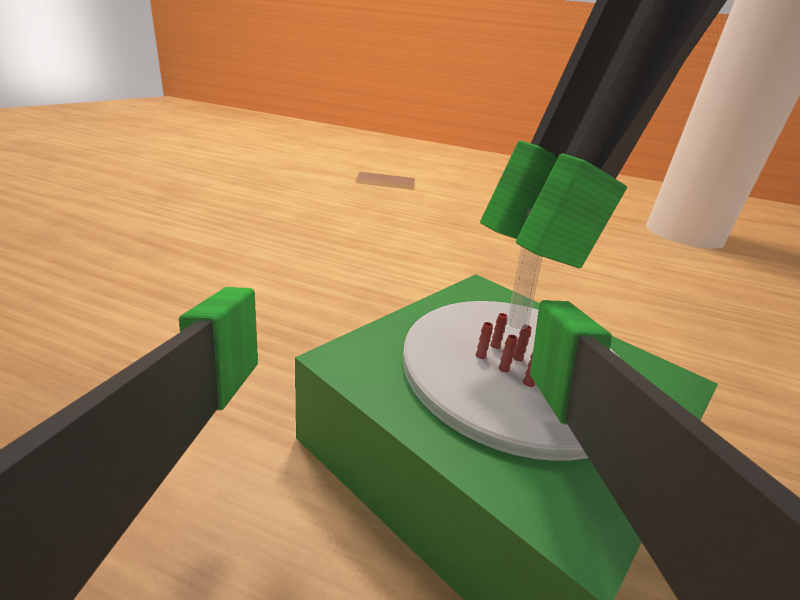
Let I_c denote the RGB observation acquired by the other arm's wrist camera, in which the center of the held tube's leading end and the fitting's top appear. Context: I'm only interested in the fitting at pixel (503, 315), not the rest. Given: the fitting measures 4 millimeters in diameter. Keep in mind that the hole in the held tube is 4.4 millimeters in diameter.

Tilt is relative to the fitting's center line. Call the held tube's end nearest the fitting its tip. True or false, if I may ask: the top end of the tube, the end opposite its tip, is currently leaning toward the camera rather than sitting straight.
False
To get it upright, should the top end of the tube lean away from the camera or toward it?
toward
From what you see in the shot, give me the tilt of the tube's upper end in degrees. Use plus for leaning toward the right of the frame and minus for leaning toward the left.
-3.8°
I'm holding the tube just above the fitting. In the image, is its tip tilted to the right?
Yes
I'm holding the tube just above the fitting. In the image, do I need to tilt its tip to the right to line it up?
No
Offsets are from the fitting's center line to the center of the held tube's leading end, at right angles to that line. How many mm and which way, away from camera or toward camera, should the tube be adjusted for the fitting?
7.0 mm away from the camera.
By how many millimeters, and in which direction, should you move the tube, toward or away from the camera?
7.0 mm away from the camera
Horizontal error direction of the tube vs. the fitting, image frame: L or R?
R
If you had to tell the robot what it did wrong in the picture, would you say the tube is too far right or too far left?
I'd say it's too far right.
